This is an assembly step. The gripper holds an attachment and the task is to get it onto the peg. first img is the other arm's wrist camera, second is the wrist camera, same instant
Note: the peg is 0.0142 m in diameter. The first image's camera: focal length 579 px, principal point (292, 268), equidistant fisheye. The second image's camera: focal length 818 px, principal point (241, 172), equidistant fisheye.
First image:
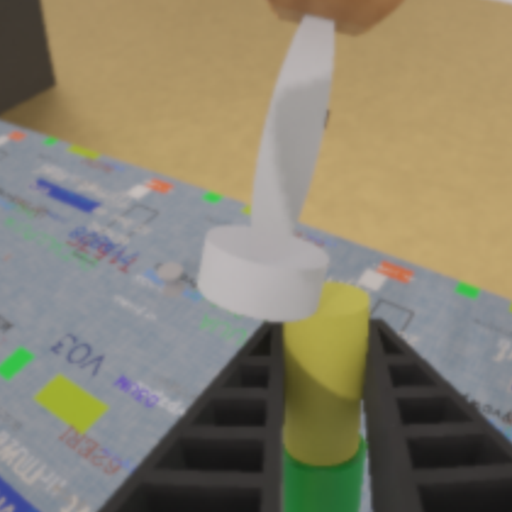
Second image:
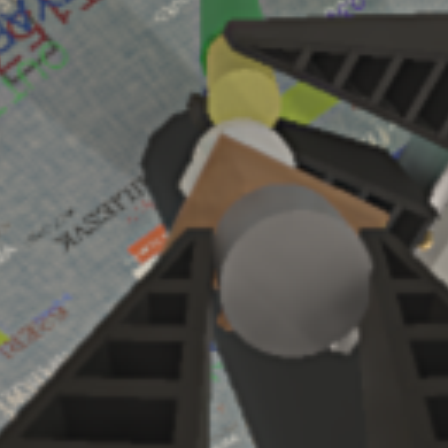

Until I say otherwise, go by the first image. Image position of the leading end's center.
(257, 295)

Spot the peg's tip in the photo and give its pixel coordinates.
(327, 297)

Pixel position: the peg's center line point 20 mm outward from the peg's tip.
(330, 179)

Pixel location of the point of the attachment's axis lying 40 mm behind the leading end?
(314, 39)

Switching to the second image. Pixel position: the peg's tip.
(244, 104)

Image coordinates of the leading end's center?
(240, 166)

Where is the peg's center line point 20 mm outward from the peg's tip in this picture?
(250, 143)

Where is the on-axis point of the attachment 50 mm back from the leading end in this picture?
(275, 239)

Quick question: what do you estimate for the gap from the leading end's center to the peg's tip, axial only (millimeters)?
2 mm

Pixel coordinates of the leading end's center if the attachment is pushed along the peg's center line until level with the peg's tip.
(240, 161)

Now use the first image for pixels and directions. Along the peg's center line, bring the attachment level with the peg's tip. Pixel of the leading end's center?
(257, 309)

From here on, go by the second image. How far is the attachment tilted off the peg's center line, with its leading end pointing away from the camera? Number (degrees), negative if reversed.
+12

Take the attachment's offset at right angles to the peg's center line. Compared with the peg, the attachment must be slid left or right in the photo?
Right

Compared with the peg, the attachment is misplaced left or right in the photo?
Left

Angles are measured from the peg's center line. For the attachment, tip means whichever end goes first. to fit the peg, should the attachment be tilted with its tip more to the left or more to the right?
right

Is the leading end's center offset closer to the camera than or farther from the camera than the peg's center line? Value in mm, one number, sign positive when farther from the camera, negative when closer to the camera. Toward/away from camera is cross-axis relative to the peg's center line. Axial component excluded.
+12
